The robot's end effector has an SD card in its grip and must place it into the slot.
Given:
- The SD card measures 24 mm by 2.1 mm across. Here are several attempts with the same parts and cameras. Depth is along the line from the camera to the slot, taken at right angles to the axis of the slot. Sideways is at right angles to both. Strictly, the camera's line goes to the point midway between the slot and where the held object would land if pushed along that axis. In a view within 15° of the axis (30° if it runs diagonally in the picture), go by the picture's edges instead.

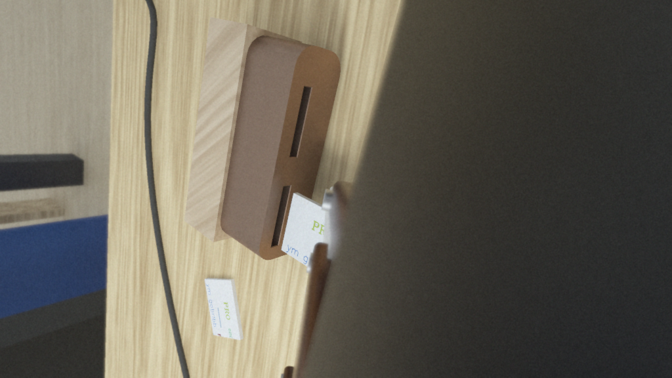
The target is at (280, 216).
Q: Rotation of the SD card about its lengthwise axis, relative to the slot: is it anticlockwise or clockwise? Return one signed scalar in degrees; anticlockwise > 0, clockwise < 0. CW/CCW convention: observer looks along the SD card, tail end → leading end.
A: 0
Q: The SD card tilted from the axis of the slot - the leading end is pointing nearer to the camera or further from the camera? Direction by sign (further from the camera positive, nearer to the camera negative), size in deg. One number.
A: 0
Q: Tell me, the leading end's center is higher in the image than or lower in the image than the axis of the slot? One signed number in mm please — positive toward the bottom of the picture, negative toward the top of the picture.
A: 0.0
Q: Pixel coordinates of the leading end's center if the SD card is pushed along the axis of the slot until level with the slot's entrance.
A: (280, 216)
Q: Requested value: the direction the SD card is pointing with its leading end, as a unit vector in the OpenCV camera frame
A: [-0.77, -0.36, 0.53]
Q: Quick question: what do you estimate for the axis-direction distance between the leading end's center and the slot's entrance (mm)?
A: 4.4

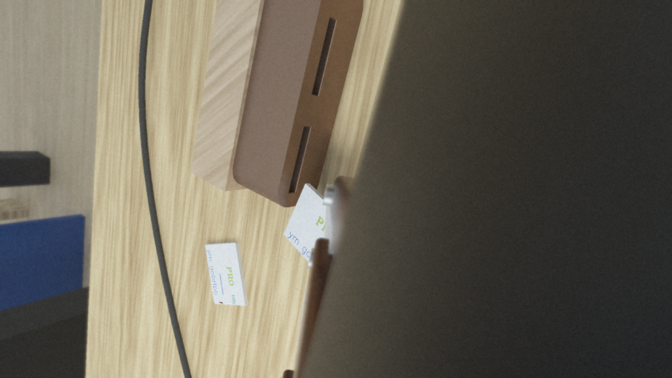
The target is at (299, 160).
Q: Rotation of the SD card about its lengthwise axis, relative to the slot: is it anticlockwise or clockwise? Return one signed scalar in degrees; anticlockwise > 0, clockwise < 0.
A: 2
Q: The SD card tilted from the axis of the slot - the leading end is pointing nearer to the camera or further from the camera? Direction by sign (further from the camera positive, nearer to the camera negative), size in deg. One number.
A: 4
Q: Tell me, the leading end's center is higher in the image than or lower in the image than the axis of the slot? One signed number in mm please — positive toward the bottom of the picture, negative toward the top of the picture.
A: 17.3
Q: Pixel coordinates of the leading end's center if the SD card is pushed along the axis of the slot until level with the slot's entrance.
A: (290, 206)
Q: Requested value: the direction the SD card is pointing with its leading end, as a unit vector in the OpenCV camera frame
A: [-0.64, -0.56, 0.53]
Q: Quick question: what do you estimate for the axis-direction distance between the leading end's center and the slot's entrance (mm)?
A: 2.8

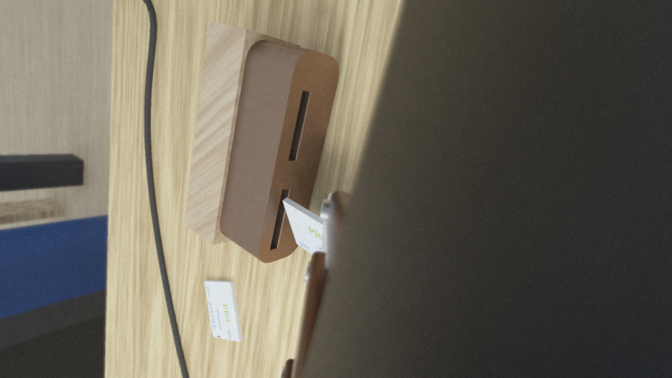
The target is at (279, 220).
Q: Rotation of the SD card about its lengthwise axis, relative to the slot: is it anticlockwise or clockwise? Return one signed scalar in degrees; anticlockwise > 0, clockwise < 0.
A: 32
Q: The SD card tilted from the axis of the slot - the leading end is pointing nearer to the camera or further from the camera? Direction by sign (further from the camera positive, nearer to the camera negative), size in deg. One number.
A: 4
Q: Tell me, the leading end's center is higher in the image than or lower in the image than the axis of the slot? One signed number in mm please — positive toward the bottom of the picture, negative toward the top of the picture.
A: -1.8
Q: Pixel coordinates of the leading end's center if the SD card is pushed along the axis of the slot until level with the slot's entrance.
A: (283, 216)
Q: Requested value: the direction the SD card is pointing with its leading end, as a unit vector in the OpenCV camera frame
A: [-0.71, -0.36, 0.60]
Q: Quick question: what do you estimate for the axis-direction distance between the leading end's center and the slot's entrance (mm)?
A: 4.6

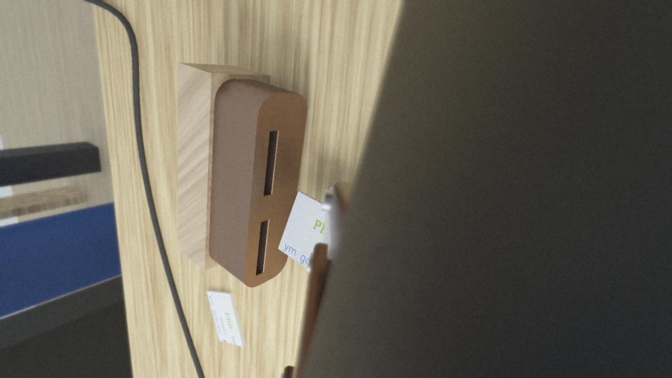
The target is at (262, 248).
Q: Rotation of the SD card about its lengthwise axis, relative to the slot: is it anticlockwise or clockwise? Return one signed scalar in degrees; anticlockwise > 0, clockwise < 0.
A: -16
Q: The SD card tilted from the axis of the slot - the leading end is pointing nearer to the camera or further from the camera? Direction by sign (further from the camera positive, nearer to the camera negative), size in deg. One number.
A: 0
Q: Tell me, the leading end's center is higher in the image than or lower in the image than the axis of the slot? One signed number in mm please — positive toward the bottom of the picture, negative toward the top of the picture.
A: -15.0
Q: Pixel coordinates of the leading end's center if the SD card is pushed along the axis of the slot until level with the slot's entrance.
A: (269, 208)
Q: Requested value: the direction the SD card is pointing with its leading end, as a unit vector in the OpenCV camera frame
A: [-0.76, -0.38, 0.53]
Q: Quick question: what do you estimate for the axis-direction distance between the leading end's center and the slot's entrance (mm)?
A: 11.5

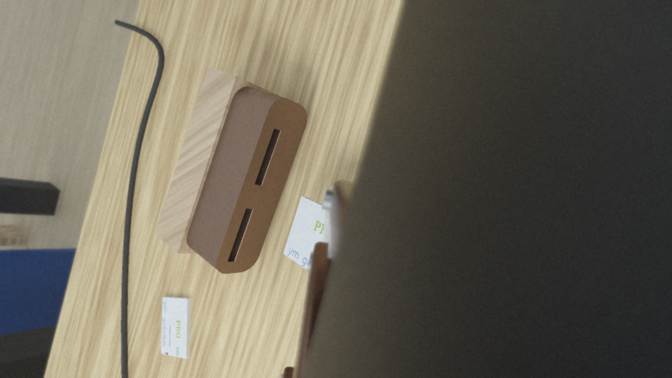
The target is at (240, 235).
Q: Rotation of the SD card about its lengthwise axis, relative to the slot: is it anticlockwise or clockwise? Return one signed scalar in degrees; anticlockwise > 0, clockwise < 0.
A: 0
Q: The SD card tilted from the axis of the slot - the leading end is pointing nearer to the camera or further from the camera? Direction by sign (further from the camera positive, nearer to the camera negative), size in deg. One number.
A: 9
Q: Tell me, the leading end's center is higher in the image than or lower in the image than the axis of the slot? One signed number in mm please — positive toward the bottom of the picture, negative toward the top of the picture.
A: -15.6
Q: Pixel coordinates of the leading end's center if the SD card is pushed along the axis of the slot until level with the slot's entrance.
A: (248, 197)
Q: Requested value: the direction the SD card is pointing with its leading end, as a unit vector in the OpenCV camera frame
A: [-0.68, -0.28, 0.68]
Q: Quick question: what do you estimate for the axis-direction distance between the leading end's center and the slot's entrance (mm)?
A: 29.0

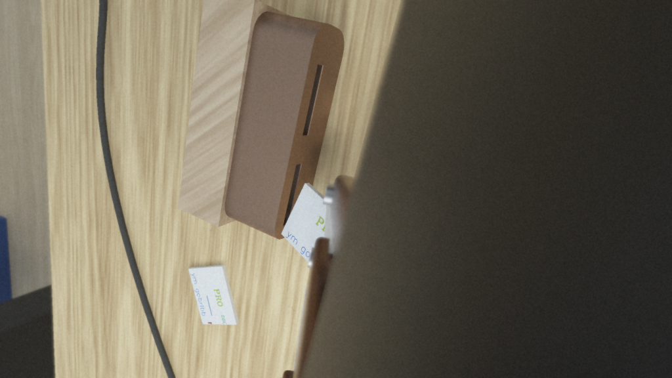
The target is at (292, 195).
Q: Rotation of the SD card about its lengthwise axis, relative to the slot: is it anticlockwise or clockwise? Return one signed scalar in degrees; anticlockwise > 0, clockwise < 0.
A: 0
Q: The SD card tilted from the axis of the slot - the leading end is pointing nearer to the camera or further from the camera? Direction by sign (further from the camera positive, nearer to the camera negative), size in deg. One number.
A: 9
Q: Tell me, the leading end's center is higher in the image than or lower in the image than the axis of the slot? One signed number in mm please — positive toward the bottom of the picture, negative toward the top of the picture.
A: 4.4
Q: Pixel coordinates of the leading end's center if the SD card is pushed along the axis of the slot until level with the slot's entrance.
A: (284, 204)
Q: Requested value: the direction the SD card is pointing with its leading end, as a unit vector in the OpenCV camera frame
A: [-0.66, -0.57, 0.49]
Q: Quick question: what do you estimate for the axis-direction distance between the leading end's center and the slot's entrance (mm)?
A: 4.5

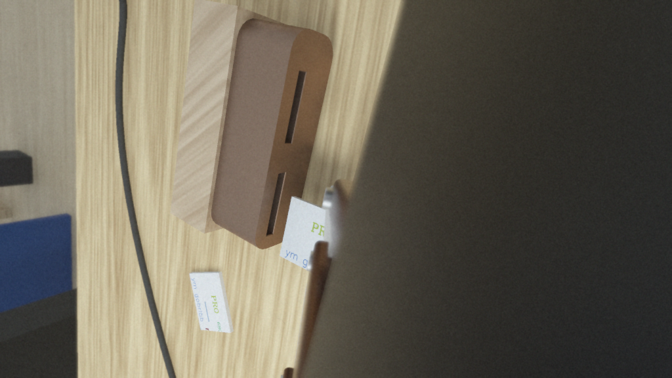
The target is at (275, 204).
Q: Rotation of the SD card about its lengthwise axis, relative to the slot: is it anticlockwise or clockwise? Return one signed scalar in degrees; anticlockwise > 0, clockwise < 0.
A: -5
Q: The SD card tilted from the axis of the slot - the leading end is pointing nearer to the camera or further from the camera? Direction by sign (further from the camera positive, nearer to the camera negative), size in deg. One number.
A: 5
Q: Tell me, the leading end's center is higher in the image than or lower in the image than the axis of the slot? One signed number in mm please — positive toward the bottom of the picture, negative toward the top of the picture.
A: 5.3
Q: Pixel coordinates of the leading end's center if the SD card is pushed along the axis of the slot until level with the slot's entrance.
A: (274, 219)
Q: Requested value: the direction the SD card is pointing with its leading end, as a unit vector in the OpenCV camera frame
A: [-0.80, -0.28, 0.53]
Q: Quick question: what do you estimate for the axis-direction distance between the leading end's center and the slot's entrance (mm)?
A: 6.5

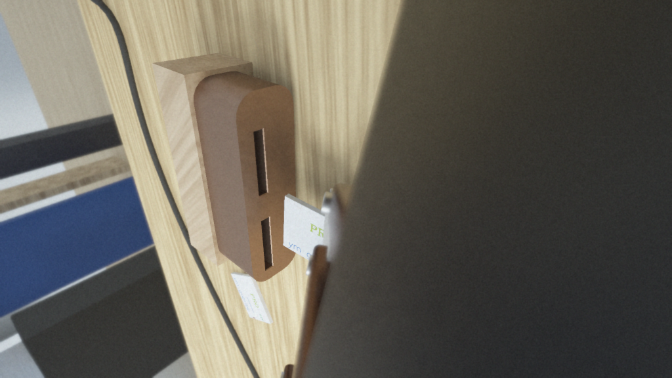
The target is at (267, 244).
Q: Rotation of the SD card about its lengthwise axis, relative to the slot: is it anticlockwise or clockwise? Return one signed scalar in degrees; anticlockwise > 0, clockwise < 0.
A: 1
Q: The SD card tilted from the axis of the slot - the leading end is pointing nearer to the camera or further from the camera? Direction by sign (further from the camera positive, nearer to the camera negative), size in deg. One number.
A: -9
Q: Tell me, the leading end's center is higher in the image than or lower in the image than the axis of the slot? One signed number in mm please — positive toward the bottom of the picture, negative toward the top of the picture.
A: -11.7
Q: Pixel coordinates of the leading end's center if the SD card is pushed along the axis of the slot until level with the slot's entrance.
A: (268, 209)
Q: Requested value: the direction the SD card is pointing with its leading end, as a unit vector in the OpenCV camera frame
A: [-0.83, -0.39, 0.41]
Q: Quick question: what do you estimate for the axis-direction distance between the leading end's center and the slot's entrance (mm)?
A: 9.9
